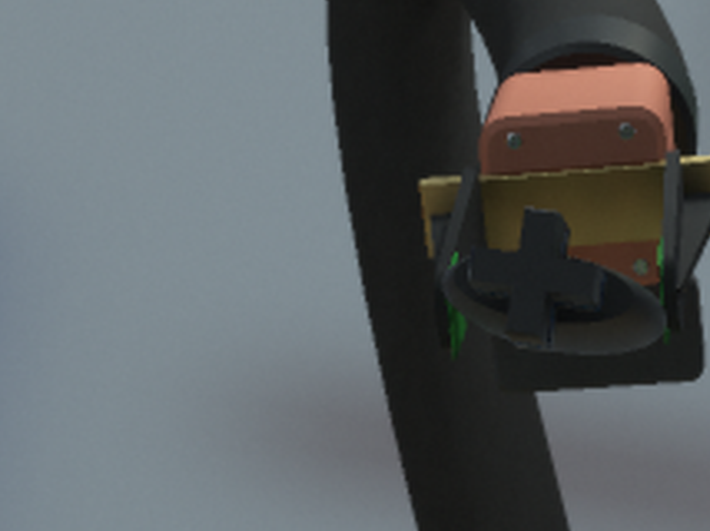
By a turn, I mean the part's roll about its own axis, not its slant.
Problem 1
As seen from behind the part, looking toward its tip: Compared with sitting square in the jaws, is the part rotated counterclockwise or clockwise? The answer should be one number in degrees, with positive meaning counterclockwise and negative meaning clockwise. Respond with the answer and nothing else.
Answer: 13
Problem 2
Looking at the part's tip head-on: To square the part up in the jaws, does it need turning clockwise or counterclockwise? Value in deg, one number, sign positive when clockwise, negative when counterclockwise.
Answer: -13
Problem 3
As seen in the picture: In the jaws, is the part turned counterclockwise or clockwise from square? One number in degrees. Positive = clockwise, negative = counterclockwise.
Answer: 13
